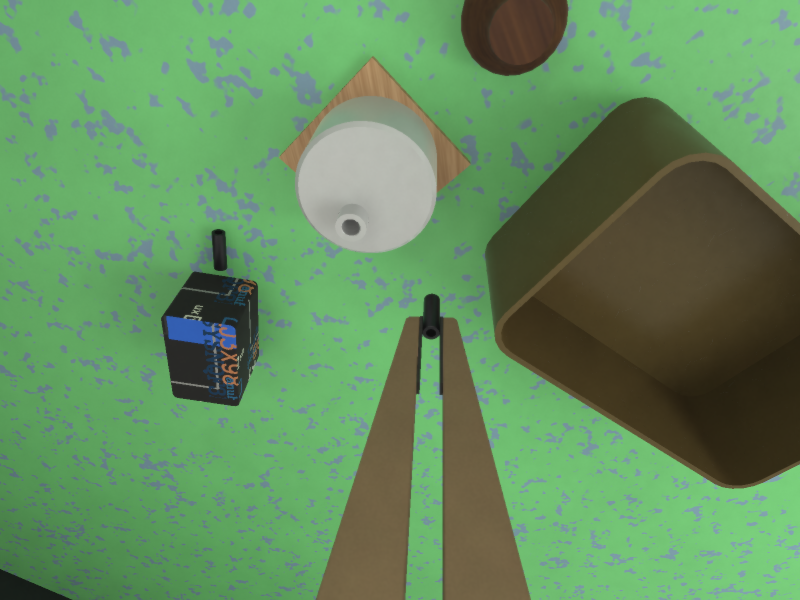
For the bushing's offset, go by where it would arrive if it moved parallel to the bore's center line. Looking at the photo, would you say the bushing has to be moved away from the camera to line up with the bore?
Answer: No
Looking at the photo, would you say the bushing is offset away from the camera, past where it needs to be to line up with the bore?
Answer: Yes
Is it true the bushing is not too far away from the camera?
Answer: No
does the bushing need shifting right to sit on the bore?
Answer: no
